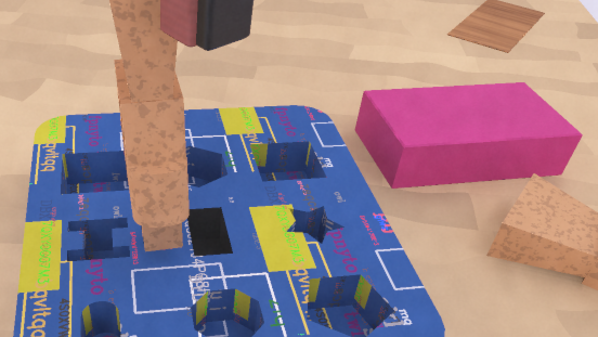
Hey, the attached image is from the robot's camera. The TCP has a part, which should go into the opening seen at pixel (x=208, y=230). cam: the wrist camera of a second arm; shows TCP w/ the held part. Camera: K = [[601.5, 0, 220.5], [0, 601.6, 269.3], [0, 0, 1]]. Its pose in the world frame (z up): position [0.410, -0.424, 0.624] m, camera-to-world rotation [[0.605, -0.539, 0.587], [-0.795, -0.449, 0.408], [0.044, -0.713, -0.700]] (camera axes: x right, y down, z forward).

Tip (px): [159, 227]
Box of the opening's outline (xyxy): [185, 207, 233, 256]
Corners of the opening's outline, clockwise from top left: [185, 209], [221, 207], [233, 253], [194, 256]
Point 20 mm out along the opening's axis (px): [210, 176]
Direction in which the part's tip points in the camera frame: [0.00, 0.73, 0.68]
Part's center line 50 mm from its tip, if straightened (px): [153, 61]
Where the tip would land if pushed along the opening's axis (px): [160, 244]
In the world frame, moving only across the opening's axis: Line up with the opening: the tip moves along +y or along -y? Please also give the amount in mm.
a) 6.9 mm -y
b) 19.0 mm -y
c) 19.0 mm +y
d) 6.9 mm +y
a
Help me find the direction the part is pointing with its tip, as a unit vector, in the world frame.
[0.00, -0.05, -1.00]
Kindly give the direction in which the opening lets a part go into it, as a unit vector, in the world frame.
[0.00, 0.00, -1.00]
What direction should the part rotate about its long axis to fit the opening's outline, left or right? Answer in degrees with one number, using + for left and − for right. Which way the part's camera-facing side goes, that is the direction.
+2
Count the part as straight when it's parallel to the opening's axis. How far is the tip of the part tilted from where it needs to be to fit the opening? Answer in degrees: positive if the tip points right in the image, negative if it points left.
+2°
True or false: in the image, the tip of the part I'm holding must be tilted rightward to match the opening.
False
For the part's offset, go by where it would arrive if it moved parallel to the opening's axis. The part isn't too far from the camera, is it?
No, it isn't.
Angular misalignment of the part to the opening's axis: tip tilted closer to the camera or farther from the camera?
Closer
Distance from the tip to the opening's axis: 15.8 mm
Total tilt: 3°
